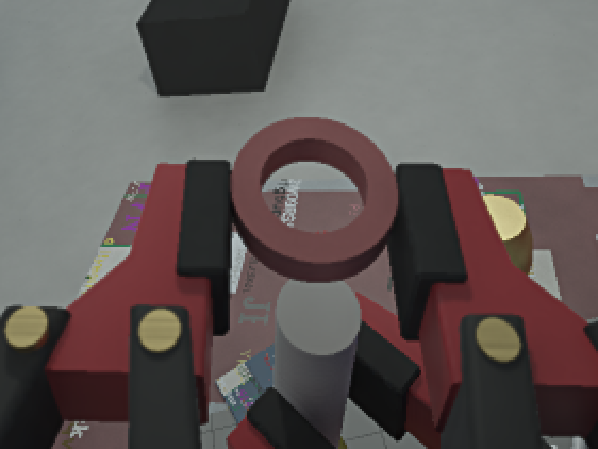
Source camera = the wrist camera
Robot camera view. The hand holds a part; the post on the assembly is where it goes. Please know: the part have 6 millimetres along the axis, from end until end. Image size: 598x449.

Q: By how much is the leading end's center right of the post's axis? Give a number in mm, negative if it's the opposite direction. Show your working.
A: Leading end at (311, 205), post at (318, 311)
Gap along the axis ≈ 19.2 mm
Pushed straight on, it lands at (305, 277)
Its miss has a component of 15.9 px left
Scale that way ≈ 6.51 px/mm
Offset = 15.9 / 6.51 = 2.4 mm
Answer: -2.4

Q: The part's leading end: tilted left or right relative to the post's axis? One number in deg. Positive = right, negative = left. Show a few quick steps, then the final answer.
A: Leading end at (311, 205)
10 mm back along its center line: (315, 163)
If it were straight, that would be at (314, 161)
The difference has a component of 1.2 px right
At about 7.5 px/mm, that's 1.2 / 7.5 = 0.2 mm
Its back end leans asin(0.2 / 10) = 1° that way, so its leading end points left
Answer: -1

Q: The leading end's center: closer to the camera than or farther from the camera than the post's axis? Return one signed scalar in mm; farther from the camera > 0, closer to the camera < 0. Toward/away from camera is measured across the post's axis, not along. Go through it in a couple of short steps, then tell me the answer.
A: Leading end at (311, 205), post at (318, 311)
Gap along the axis ≈ 19.2 mm
Pushed straight on, it lands at (305, 277)
Its miss has a component of 30.9 px farther from the camera
Scale that way ≈ 6.22 px/mm
Offset = 30.9 / 6.22 = 5.0 mm
Answer: 5.0
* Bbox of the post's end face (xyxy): [276, 271, 360, 354]
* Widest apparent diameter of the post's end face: 88 px
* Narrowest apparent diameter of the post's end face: 80 px
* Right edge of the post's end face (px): (360, 318)
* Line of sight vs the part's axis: 33°
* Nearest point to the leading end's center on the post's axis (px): (325, 239)
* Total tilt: 2°
